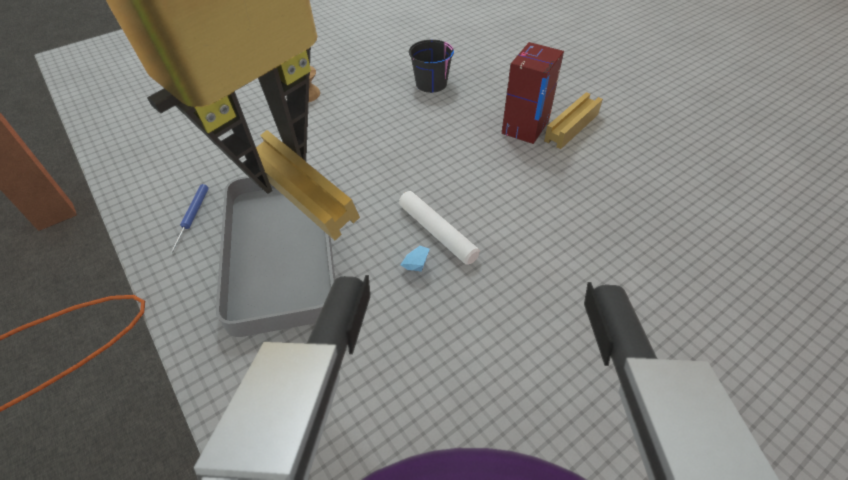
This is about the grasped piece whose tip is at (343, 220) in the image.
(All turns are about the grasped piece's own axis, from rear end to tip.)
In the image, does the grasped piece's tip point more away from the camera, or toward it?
Toward
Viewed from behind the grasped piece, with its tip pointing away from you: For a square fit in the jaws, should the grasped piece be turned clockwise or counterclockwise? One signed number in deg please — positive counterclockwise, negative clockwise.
+9
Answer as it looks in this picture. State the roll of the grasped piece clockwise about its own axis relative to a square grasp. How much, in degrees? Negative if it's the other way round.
-9
